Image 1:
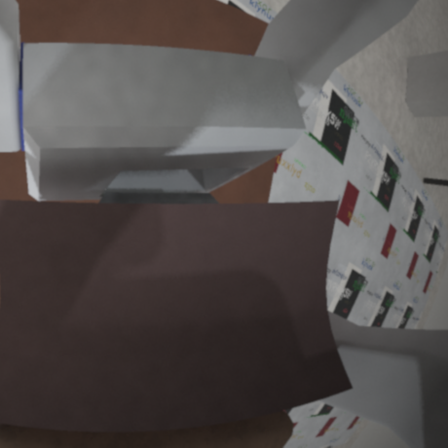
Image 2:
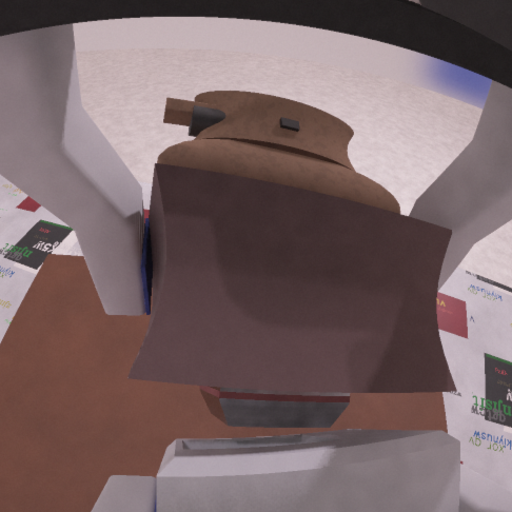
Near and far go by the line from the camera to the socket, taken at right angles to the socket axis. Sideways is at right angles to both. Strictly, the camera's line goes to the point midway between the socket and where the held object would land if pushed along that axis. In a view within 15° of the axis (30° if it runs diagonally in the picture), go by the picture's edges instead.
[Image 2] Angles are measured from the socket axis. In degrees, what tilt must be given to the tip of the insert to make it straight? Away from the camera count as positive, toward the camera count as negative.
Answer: -7°
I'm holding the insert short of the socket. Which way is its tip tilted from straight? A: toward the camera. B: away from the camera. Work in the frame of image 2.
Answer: B
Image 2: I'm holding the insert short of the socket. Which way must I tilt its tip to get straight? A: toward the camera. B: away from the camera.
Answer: A
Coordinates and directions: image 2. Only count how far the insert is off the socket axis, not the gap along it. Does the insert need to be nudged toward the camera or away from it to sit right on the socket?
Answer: Toward it
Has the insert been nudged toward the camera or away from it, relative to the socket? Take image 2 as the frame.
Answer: Away from it
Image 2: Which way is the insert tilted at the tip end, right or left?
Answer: Left
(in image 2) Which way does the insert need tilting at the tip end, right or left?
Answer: Right
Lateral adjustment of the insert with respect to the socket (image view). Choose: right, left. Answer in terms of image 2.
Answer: Left
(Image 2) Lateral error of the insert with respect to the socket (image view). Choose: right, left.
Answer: Right
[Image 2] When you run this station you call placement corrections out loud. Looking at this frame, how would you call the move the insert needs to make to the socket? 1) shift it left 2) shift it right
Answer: 1
